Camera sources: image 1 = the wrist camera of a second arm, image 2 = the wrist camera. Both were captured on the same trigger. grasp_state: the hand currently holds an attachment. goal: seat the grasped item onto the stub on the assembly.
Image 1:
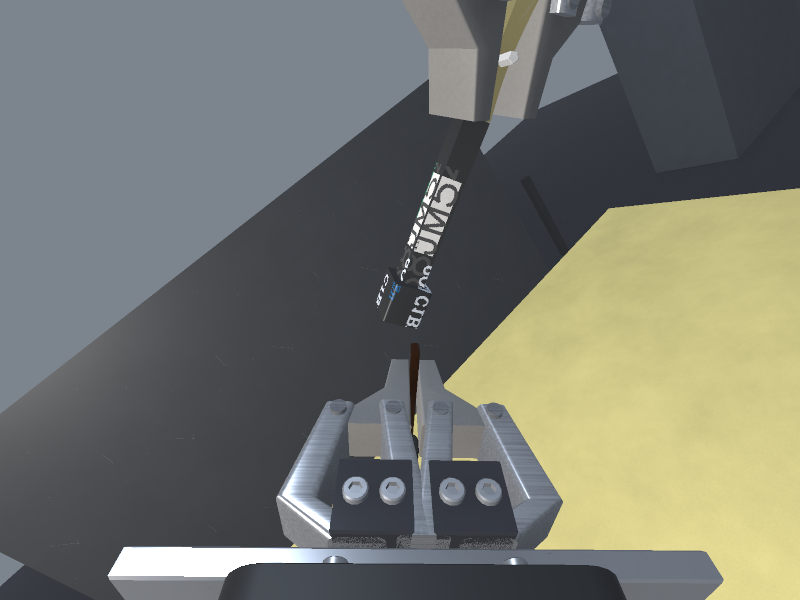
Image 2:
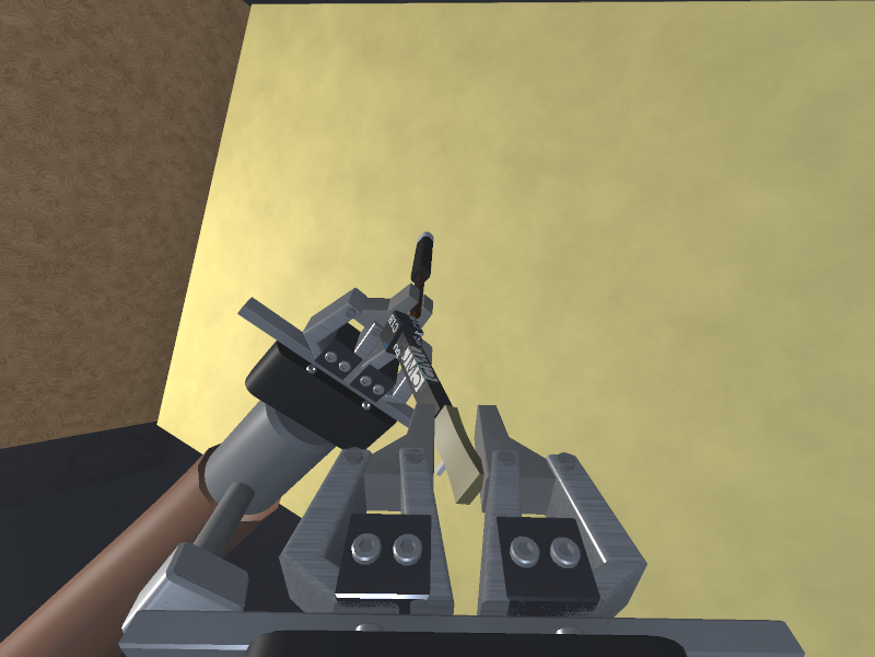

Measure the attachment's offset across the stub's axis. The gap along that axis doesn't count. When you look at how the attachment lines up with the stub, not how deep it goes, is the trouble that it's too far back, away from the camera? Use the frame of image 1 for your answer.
No
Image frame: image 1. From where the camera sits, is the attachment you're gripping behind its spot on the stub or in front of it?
In front
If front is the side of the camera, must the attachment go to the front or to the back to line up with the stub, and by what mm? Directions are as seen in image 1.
To the back, 2.3 mm.
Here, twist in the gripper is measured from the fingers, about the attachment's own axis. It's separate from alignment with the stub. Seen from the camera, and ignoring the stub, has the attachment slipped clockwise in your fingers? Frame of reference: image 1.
Yes
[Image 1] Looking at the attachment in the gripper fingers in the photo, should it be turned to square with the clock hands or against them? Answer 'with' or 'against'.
against
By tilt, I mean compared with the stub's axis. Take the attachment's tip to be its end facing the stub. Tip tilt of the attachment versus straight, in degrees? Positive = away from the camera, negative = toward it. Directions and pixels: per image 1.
-12°
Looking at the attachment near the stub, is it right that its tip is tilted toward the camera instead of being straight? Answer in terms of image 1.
Yes
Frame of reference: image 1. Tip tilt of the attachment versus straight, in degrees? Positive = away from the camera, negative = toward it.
-12°
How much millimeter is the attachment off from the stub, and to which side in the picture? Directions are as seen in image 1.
6.4 mm to the left
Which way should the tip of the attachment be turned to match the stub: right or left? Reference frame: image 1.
Right
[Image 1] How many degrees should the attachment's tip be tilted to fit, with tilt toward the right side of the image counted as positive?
17°
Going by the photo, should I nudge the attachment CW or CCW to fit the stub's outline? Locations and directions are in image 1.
Nudge it 10° CW.
